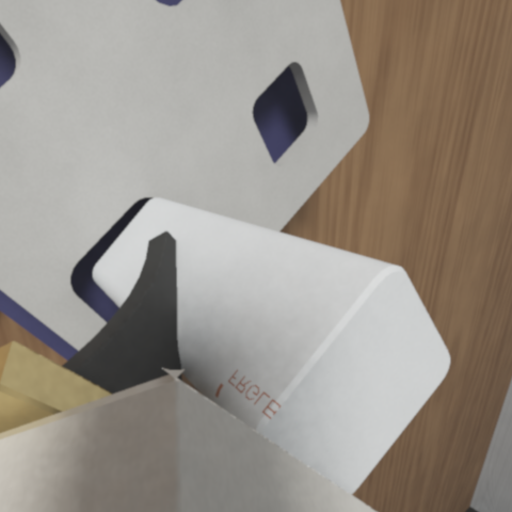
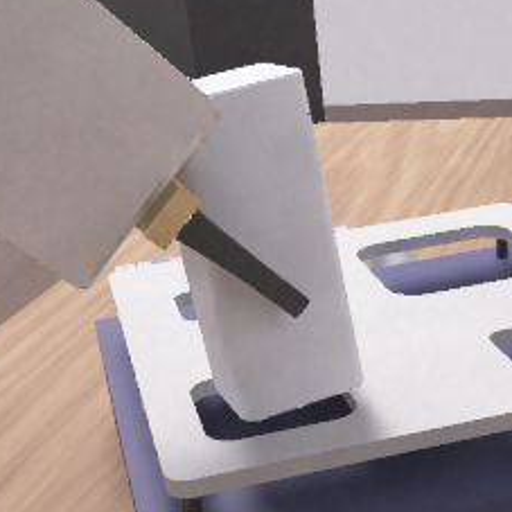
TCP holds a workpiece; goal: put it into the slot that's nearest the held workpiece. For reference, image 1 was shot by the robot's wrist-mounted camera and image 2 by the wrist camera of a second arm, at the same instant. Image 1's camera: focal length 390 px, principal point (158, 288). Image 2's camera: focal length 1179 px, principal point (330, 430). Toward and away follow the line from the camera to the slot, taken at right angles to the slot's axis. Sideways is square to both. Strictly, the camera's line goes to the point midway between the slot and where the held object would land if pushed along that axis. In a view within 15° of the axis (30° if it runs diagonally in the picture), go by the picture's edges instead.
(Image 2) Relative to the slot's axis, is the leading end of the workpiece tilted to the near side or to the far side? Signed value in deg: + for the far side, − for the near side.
-3.4
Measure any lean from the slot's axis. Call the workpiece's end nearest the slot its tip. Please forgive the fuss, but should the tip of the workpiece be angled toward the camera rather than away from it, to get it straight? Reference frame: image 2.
No
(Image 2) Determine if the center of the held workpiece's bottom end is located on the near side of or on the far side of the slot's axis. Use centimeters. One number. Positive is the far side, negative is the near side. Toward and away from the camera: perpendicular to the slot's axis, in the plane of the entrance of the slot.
0.08
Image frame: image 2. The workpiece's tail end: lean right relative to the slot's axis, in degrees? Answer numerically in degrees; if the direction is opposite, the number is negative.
-5.4
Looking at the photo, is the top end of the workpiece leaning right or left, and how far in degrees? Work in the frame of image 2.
Left, 5.4°
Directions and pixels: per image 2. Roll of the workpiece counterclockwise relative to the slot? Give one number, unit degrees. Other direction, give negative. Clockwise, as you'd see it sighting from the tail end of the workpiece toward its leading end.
6.2
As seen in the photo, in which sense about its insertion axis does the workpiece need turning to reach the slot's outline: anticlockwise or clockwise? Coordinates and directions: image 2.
clockwise
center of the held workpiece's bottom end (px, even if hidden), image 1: (156, 264)
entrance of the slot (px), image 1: (142, 273)
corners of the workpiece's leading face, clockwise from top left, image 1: (155, 194), (215, 256), (157, 327), (88, 274)
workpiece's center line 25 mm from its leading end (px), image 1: (192, 287)
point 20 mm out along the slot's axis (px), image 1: (174, 291)
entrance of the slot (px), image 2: (271, 397)
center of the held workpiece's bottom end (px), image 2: (288, 385)
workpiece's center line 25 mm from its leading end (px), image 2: (269, 302)
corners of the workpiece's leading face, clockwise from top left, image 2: (214, 386), (324, 351), (366, 385), (248, 424)
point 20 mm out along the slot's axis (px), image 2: (262, 332)
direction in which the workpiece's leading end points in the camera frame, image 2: [0.20, 0.89, 0.41]
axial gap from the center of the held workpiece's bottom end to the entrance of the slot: 0.27 cm
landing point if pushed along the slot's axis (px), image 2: (289, 394)
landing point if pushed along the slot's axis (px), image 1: (152, 262)
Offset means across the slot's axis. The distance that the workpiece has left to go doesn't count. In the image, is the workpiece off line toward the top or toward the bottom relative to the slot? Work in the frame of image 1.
Toward the top
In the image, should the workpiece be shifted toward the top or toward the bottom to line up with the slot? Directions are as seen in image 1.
Toward the bottom
